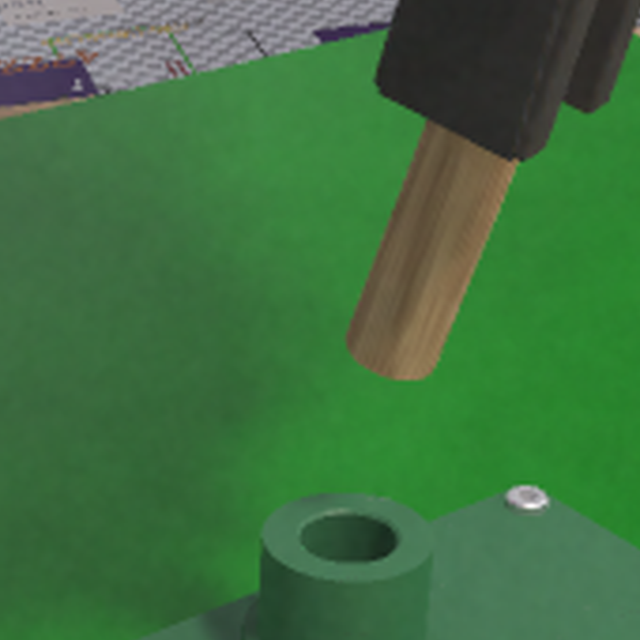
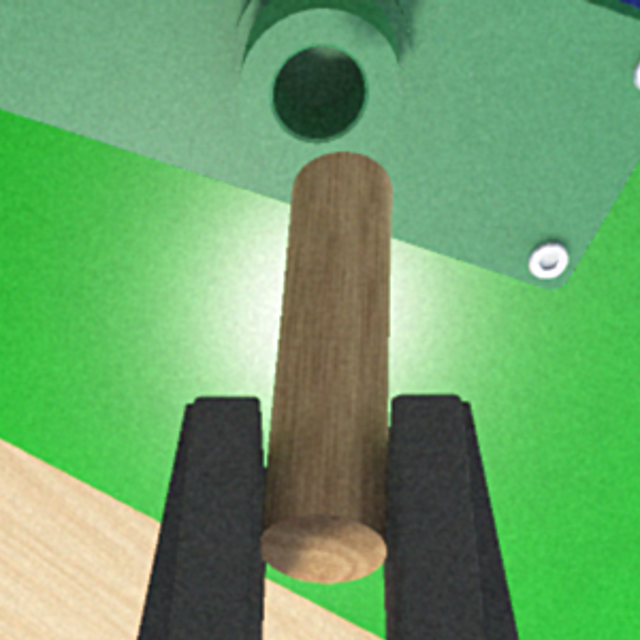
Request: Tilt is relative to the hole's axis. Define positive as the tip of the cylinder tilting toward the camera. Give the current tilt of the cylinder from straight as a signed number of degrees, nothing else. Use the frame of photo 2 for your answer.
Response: 16
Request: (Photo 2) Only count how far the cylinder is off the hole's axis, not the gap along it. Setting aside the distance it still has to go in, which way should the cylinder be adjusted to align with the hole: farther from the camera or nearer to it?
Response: Nearer
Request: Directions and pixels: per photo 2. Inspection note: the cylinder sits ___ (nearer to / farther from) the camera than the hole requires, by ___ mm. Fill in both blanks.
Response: Farther from, 3 mm
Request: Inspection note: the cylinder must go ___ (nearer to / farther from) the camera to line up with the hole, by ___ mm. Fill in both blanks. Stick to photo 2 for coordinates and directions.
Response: Nearer to, 3 mm
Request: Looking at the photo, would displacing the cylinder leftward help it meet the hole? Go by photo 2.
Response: Yes
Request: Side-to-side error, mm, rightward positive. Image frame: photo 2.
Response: 3 mm
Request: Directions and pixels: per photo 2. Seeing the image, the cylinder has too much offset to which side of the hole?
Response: The right
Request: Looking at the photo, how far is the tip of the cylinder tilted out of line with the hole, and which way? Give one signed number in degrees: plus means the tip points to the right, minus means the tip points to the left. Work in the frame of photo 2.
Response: 2°
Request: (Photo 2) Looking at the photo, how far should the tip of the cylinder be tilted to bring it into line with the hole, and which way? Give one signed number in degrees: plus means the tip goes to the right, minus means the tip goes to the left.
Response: -2°
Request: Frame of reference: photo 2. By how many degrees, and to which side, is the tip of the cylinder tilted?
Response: 2° to the right
